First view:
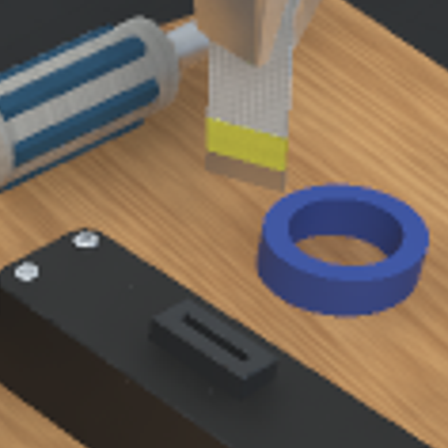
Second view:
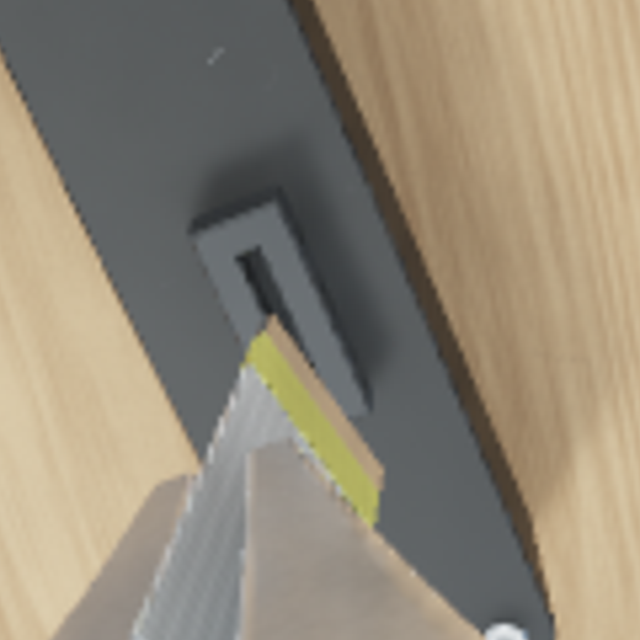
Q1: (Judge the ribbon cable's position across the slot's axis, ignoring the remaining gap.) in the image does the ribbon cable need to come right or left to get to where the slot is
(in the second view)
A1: left
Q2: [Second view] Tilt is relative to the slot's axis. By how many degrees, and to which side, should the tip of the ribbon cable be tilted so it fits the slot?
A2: 6° to the left
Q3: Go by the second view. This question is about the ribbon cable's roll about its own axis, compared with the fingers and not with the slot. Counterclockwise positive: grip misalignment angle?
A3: +12°
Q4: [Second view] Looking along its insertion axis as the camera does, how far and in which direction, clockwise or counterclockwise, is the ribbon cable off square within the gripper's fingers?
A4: It's 12° counterclockwise off square in the fingers.
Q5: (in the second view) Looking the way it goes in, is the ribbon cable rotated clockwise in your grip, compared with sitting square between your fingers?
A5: No
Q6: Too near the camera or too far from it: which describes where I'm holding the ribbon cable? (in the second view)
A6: Too near the camera.
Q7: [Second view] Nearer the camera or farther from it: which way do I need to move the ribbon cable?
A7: Farther from it.
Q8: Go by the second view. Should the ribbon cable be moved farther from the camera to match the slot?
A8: Yes
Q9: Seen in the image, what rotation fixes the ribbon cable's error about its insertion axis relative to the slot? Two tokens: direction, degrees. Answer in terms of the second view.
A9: clockwise 12
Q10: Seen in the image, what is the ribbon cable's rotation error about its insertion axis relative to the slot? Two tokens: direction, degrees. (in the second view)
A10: anticlockwise 12
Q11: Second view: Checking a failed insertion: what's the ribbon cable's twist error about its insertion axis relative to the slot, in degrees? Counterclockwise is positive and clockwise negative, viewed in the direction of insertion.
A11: 12°
